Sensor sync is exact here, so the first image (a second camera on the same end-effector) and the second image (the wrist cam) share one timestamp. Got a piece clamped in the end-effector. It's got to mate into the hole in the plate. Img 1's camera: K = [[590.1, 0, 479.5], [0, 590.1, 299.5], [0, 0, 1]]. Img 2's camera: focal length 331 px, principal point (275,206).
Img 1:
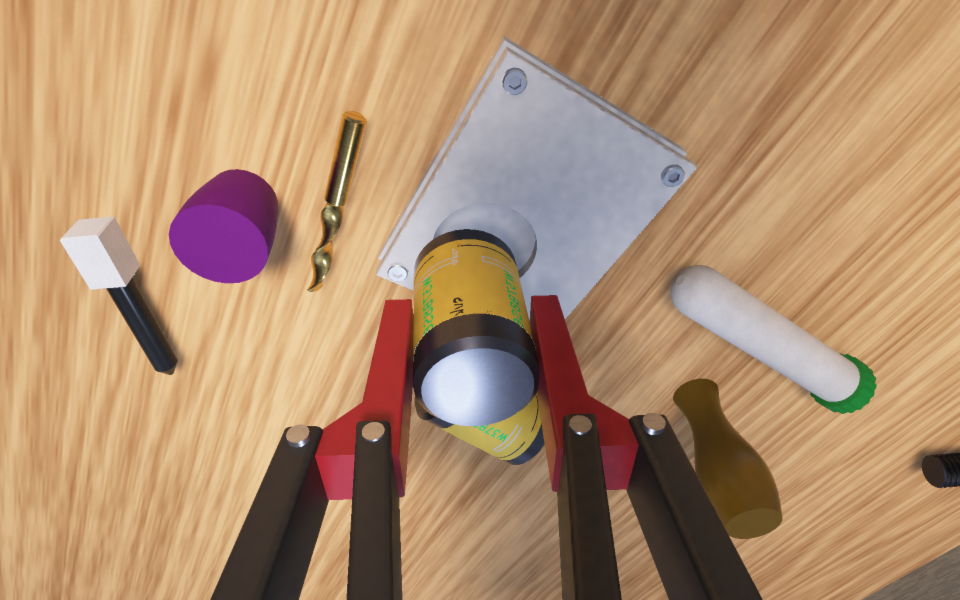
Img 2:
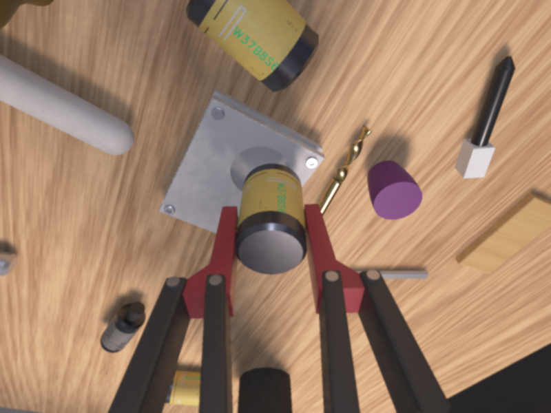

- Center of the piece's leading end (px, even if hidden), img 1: (465,269)
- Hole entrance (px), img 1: (484,249)
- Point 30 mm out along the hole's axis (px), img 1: (490,308)
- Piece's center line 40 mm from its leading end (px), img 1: (475,360)
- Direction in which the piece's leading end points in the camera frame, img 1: [-0.08, -0.63, 0.78]
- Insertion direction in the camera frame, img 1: [-0.05, -0.63, 0.78]
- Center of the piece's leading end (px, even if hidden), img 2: (272,186)
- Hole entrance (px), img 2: (260,173)
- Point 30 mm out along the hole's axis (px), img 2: (259,206)
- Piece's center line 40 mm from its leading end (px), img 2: (271,237)
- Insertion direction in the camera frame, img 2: [-0.02, -0.63, 0.78]
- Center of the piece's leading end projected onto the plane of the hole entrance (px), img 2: (272,174)
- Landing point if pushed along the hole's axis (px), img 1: (463,247)

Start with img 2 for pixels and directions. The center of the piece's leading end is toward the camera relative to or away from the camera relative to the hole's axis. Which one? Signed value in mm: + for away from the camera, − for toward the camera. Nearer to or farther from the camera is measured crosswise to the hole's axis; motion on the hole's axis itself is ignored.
0.7

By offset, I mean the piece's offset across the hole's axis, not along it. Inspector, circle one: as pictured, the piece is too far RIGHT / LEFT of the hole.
Right

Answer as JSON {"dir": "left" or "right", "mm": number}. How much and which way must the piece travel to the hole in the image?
{"dir": "left", "mm": 6.7}

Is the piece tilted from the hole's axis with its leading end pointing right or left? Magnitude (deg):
Right, 2°

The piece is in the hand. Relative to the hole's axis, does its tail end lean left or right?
Left
